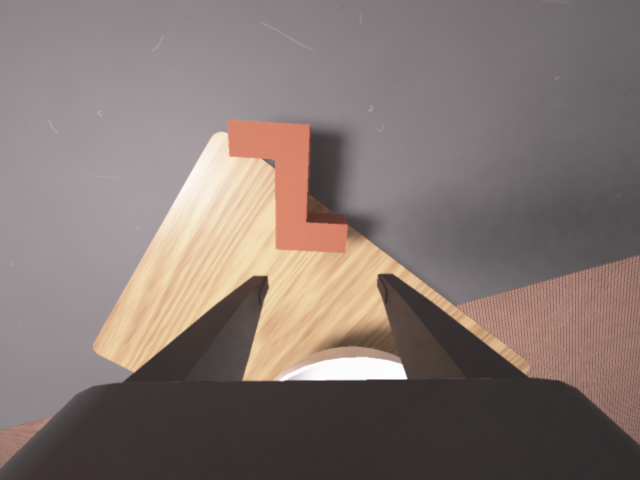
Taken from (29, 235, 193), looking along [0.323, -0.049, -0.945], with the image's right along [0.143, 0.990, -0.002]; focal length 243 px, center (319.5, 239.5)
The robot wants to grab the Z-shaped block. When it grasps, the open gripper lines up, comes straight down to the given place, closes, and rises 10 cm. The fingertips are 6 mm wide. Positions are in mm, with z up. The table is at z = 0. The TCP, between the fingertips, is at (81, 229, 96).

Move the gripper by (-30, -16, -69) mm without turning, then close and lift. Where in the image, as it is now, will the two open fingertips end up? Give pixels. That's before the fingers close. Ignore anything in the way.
(256, 197) and (328, 195)

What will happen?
It's held firmly, and lifts cleanly.
